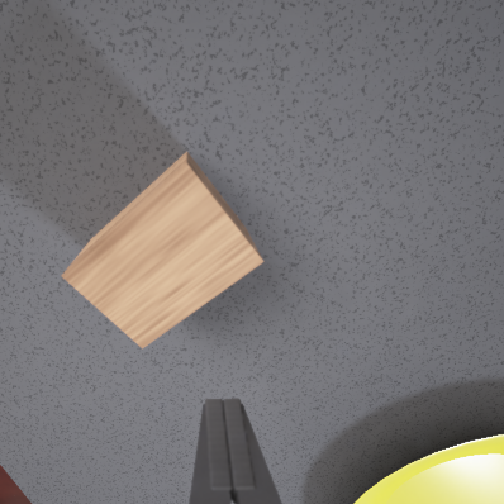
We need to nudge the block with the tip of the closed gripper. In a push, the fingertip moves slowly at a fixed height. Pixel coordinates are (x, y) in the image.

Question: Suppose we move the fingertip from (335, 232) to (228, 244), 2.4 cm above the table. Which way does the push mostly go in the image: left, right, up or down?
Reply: left

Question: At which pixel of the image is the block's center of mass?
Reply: (165, 248)

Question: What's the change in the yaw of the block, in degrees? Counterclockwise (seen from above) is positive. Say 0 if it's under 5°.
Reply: 0
